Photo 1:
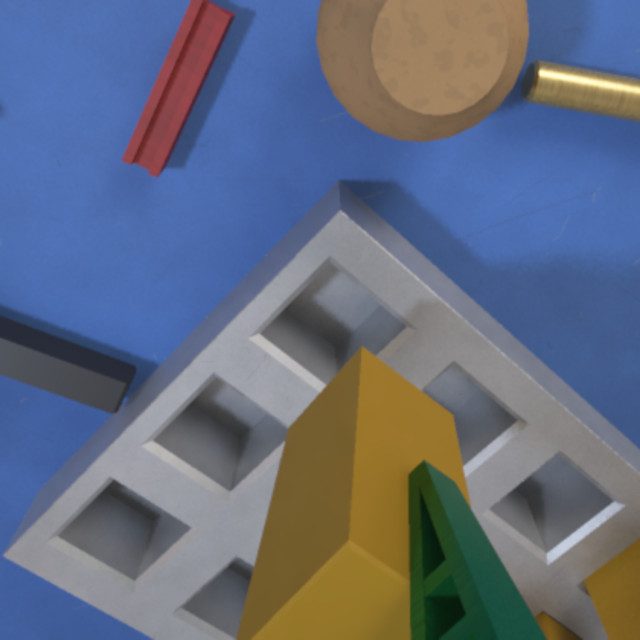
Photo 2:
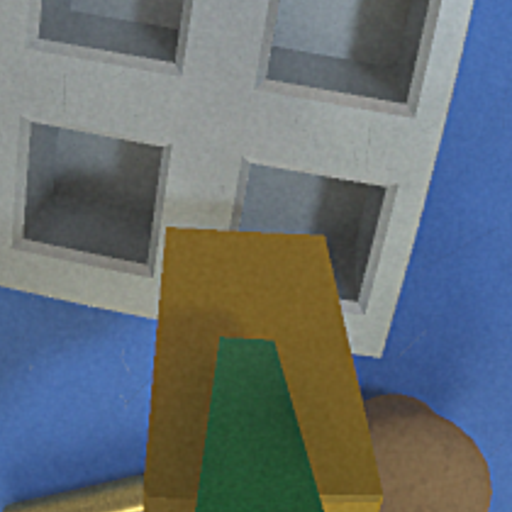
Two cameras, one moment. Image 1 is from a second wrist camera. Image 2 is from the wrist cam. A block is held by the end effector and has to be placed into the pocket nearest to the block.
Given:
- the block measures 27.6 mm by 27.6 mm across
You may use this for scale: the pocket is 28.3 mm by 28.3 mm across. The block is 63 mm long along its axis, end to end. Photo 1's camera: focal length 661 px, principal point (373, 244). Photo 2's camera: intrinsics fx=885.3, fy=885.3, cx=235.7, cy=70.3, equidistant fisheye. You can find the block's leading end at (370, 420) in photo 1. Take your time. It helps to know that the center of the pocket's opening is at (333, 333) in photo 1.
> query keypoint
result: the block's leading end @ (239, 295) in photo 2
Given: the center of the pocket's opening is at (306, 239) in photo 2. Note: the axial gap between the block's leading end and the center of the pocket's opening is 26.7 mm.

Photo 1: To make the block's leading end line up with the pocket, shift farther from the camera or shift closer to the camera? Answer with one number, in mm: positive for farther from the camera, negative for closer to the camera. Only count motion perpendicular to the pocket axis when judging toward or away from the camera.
-9
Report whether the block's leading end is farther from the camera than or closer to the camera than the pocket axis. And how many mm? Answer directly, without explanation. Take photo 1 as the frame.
9 mm farther
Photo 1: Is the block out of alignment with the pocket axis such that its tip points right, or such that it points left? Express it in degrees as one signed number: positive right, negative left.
4
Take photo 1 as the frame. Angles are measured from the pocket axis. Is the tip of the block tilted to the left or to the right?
The tip is tilted to the right.
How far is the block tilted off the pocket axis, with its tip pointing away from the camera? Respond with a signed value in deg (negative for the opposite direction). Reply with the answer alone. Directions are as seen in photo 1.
5
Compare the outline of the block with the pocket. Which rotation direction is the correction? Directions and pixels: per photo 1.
Clockwise
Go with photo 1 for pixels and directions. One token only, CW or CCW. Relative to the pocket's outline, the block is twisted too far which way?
CCW
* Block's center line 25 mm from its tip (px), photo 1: (368, 486)
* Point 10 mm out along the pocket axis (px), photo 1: (333, 353)
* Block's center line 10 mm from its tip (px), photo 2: (240, 327)
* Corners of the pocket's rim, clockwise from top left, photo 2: (250, 166), (387, 190), (357, 306), (228, 284)
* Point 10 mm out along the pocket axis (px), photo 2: (305, 263)
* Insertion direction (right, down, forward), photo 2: [0.09, -0.29, 0.95]
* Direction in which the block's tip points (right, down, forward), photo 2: [-0.03, -0.33, 0.94]
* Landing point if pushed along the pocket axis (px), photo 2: (250, 228)
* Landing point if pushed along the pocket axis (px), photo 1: (364, 360)
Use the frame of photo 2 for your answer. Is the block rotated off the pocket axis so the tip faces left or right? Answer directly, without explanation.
Left
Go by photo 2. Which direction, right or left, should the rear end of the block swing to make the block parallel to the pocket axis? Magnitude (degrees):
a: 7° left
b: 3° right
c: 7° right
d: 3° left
a
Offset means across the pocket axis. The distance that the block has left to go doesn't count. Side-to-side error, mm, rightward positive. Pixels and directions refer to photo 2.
-12 mm
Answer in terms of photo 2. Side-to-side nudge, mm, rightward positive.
12 mm
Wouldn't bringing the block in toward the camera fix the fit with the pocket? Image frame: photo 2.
No
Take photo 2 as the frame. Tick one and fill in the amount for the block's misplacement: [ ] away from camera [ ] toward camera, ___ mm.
Toward camera, 1 mm
